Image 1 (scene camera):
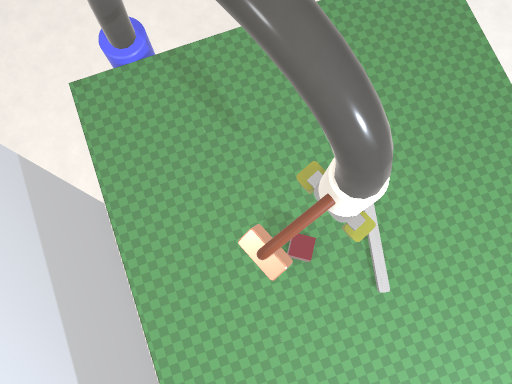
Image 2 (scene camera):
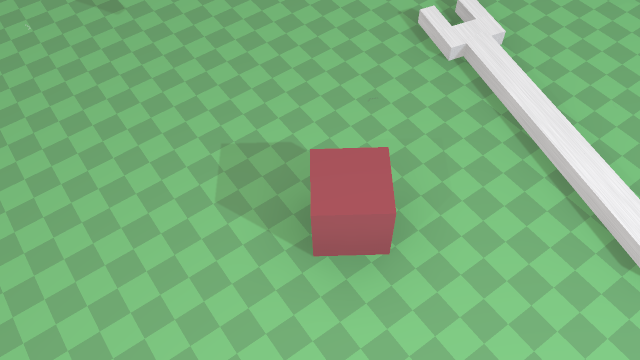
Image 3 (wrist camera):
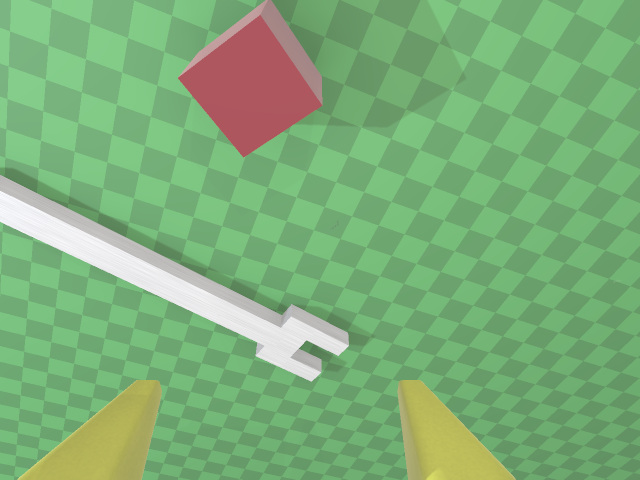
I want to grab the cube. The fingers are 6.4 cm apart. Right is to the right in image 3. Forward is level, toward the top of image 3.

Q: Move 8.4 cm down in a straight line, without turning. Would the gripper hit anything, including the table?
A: No.
